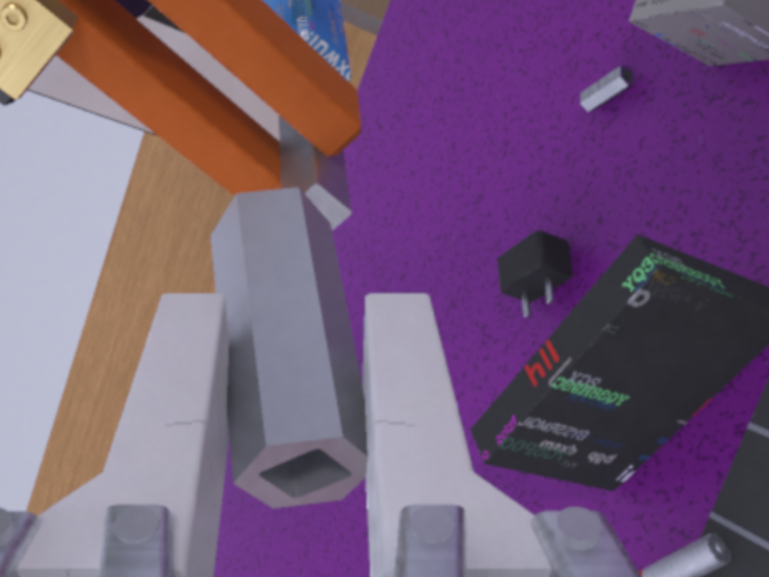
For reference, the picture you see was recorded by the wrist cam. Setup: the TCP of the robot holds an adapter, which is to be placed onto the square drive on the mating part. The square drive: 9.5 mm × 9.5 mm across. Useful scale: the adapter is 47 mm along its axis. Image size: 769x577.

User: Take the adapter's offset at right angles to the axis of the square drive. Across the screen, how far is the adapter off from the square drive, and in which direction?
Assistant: 8.2 mm to the left
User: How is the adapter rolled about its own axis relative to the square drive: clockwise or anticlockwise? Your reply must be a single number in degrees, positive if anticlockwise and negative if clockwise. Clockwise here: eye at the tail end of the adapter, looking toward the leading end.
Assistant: -13.8
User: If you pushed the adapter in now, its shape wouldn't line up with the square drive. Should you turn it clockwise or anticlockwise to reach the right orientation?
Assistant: Turn it anticlockwise.
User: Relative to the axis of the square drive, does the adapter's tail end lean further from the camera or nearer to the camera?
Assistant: Further
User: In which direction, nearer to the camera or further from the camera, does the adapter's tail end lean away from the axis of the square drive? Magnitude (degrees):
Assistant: 9.1° further
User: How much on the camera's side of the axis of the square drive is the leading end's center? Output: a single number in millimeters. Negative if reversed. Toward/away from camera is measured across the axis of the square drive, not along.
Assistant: 7.9
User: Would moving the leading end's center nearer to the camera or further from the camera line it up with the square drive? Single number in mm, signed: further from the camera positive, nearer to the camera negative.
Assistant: 7.9
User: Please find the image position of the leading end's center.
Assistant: (270, 228)
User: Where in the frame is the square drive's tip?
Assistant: (316, 213)
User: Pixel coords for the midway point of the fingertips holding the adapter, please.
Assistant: (296, 350)
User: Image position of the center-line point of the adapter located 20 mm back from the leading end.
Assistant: (284, 320)
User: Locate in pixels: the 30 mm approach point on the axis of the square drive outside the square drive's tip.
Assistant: (325, 322)
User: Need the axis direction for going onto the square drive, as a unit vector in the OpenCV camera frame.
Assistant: [-0.05, -0.72, 0.70]
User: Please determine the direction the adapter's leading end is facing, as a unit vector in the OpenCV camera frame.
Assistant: [-0.14, -0.81, 0.57]
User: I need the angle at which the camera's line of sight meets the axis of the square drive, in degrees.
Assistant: 35.3
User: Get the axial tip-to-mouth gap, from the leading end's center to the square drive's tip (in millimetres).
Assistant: 14.6
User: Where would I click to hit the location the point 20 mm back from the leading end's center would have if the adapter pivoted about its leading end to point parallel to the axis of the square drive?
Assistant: (272, 306)
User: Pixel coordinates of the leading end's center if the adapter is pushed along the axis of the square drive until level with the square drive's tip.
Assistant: (269, 179)
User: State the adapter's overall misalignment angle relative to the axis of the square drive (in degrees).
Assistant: 10.2
